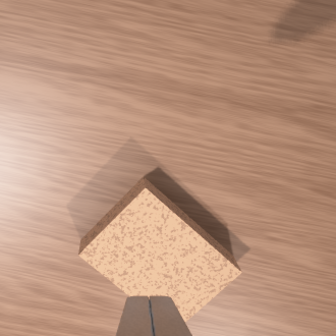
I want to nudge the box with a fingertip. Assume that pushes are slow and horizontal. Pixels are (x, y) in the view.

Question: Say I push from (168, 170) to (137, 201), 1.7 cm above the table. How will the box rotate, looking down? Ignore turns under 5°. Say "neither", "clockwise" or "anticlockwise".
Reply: anticlockwise
